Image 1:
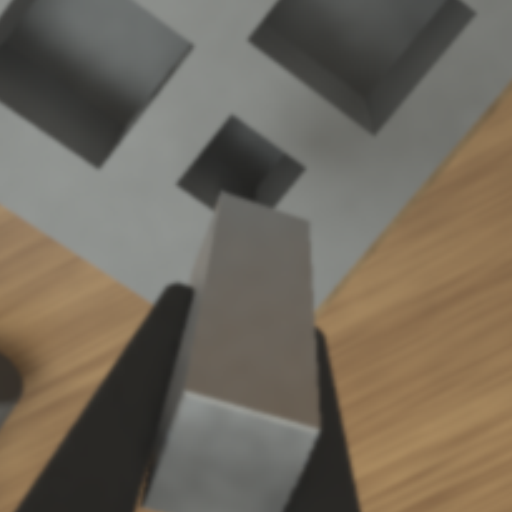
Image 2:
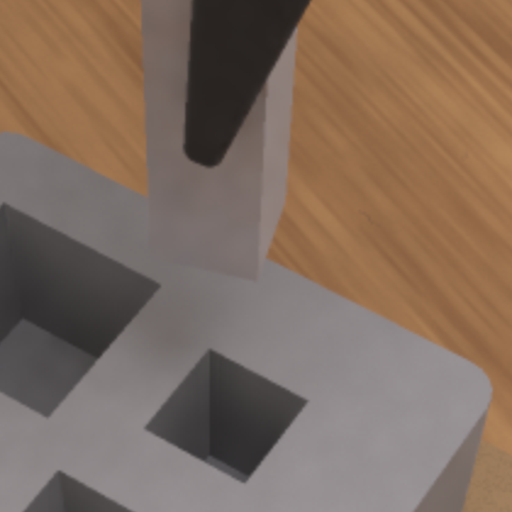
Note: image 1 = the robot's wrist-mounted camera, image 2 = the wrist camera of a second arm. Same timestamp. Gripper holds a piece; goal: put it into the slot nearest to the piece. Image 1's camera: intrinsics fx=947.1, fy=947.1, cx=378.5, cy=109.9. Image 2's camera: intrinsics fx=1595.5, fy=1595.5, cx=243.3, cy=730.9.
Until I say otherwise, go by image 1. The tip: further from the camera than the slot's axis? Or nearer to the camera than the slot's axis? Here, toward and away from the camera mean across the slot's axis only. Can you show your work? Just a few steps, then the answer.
Image 1: tip at (250, 245), slot at (241, 176)
Image 2: tip at (218, 230), slot at (226, 414)
Let g be the gap along the axis, d the offset away from image 1's camera, and s the offset to the right in image 1
s ≈ 4.3 mm
In image 1 it looks 13.4 mm out along the axis: 0.34 g + 0.94 d - 0.02 s = 13.4
In image 2 it looks 30.2 mm out along the axis: 0.6 g - 0.05 d + 0.8 s = 30.2
Solving: g = 44.5 mm, d = -1.7 mm
So: nearer
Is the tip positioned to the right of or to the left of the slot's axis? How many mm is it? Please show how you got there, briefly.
Tip at (250, 245), slot at (241, 176)
Gap along the axis ≈ 44.7 mm
Pushed straight in, it lands at (259, 171)
Its miss has a component of 17.6 px to the right
Scale that way ≈ 4.1 px/mm
Offset = 17.6 / 4.1 = 4.3 mm
So: 4.3 mm right
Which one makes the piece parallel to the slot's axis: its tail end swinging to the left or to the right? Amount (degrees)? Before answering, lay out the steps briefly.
Tip at (250, 245)
50 mm back along its center line: (237, 385)
If it were straight, that would be at (232, 382)
The difference has a component of 4.7 px to the right
At about 6.7 px/mm, that's 4.7 / 6.7 = 0.7 mm
Its tail end leans asin(0.7 / 50) = 1° that way, so its tip points to the left
So: 1° left
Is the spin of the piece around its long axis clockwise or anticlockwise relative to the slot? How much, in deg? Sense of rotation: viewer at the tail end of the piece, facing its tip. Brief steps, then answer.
Across its tip, its midline runs from (208, 232) to (291, 259)
Matched to the slot, that would run from (214, 221) to (285, 269)
So it's rolled about 17° anticlockwise
So: 17° anticlockwise
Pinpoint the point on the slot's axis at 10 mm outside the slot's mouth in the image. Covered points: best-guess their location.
(238, 190)
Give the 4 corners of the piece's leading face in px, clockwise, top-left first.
(223, 193), (306, 221), (276, 296), (194, 270)
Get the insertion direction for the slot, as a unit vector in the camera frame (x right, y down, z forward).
[-0.08, -0.27, 0.96]
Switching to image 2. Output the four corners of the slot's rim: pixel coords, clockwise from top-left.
(209, 348), (308, 400), (244, 484), (143, 428)
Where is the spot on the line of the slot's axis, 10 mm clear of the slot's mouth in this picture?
(227, 382)
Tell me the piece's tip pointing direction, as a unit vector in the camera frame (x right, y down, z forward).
[-0.03, 0.44, 0.90]
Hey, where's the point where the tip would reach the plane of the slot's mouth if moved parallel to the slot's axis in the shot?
(217, 395)
